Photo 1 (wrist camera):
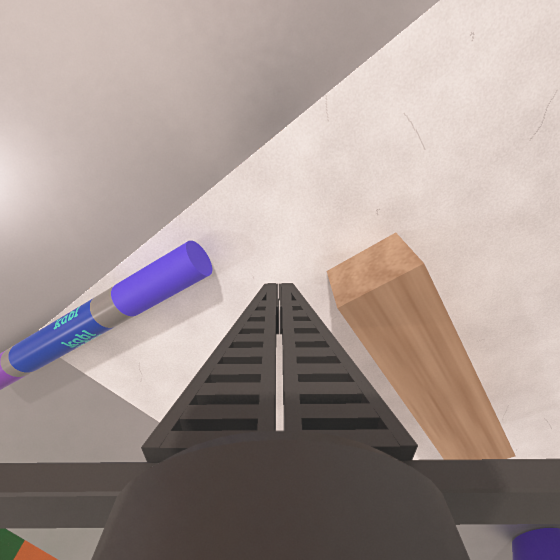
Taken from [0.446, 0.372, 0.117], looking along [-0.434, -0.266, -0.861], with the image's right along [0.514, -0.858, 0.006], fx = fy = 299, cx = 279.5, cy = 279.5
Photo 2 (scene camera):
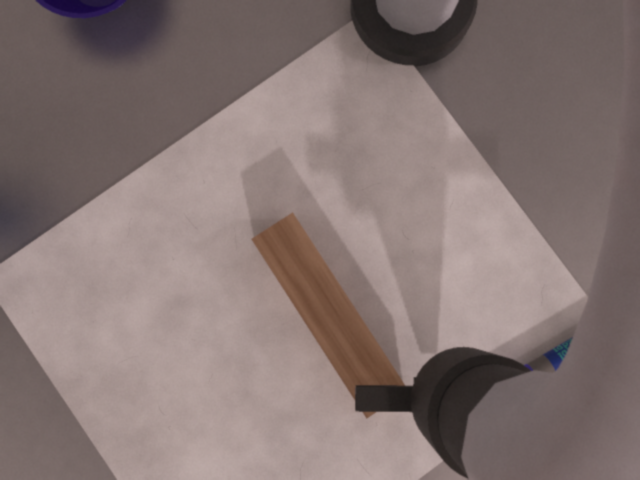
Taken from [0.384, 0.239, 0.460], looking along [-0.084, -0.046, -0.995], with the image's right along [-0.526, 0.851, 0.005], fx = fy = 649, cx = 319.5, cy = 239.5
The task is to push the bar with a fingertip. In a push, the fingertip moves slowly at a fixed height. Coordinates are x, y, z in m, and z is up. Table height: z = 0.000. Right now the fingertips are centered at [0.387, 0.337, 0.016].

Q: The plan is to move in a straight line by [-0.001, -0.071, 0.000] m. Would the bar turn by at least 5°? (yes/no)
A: yes

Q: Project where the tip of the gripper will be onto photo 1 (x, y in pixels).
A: [406, 362]
